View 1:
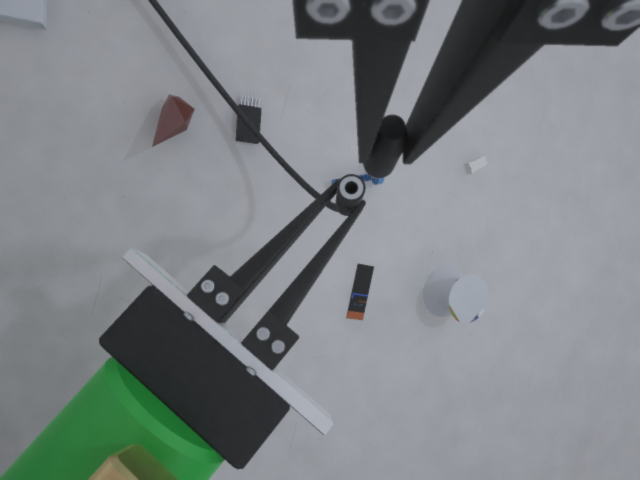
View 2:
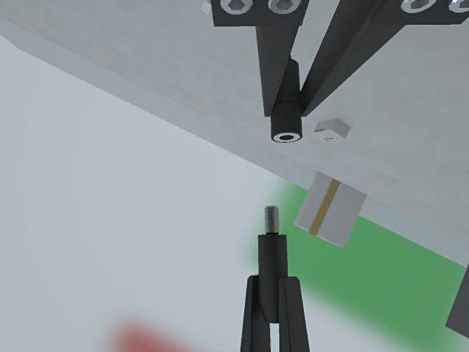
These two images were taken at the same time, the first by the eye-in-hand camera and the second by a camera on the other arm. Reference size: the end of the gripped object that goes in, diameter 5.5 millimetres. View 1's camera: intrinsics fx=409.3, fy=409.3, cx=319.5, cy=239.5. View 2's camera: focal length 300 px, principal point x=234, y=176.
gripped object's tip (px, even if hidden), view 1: x=375, y=171
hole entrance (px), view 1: x=351, y=187
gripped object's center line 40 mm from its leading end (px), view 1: x=391, y=128
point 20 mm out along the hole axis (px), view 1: x=354, y=173
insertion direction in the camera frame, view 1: [0.01, 0.14, 0.99]
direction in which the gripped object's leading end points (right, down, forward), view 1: [0.02, 0.13, 0.99]
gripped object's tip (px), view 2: x=271, y=206
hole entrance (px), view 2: x=286, y=137
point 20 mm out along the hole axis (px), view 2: x=288, y=186
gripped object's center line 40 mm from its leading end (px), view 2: x=274, y=317
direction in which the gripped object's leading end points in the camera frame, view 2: [0.00, -0.97, 0.25]
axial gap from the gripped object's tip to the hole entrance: 27.1 mm
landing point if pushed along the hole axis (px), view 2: x=269, y=140
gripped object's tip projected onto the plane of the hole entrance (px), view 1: x=367, y=191
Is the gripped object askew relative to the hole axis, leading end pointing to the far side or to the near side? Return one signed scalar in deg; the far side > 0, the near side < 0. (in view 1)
1
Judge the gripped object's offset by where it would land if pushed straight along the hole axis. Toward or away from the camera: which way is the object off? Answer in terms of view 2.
Away from the camera
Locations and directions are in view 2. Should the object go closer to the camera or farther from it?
Closer
